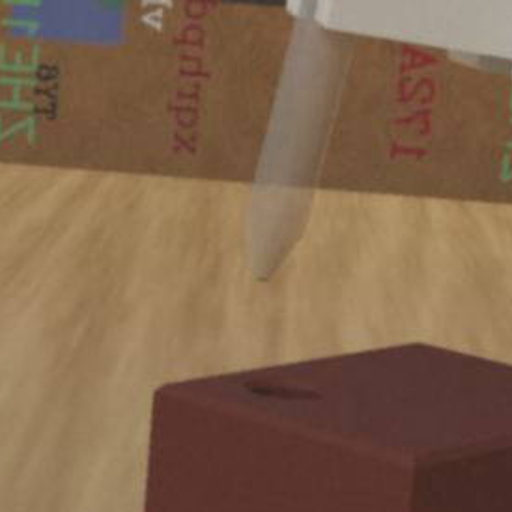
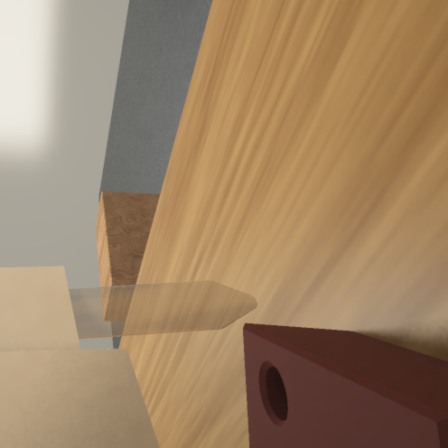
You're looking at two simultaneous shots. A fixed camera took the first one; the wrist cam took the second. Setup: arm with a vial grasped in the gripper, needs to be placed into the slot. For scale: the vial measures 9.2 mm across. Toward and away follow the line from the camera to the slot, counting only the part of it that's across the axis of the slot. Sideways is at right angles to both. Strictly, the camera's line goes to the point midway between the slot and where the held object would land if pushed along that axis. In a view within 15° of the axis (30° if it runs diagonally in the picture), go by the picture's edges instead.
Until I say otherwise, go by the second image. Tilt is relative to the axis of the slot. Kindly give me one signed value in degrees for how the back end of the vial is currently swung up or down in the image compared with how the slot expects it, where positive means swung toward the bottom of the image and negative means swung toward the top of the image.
+7°
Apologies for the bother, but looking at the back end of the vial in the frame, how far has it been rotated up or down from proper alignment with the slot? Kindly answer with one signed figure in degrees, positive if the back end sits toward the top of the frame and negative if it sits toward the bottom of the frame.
-7°
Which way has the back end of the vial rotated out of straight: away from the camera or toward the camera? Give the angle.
Toward the camera, 5°
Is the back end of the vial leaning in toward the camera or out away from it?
toward
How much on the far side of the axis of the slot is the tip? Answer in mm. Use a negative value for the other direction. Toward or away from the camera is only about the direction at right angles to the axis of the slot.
-20.7
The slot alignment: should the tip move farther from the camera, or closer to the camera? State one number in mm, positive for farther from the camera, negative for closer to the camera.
20.7
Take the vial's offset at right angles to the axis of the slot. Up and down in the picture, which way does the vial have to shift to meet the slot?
Down
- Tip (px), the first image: [260, 279]
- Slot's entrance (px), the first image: [287, 388]
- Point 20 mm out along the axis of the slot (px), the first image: [301, 247]
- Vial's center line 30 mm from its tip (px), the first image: [311, 83]
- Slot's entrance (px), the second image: [272, 392]
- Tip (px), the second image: [253, 301]
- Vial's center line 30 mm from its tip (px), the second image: [108, 311]
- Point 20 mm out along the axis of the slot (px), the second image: [182, 384]
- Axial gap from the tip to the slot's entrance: 10.4 mm
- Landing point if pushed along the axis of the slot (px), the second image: [307, 305]
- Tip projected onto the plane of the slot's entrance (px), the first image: [254, 346]
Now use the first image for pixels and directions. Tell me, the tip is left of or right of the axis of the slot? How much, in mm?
Left, 5.4 mm
